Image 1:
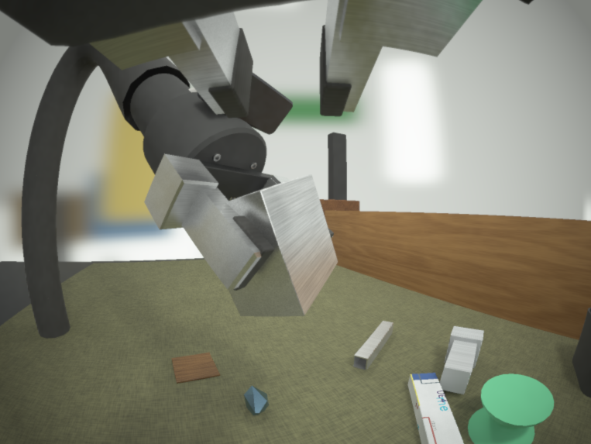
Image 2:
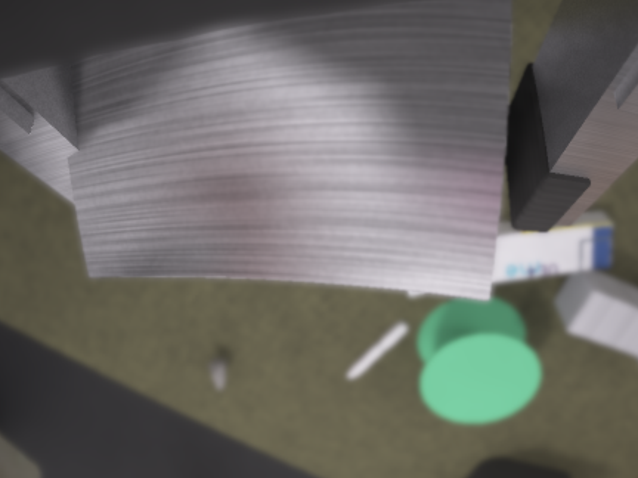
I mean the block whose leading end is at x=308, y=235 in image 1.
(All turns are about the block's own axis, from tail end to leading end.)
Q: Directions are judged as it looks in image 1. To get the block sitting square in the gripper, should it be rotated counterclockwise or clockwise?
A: clockwise

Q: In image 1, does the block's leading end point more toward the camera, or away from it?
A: toward

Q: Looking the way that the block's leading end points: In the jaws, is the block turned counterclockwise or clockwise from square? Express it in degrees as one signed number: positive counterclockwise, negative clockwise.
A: -14.5

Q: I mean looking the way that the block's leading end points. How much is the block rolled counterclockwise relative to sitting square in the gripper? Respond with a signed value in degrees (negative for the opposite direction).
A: -14.5
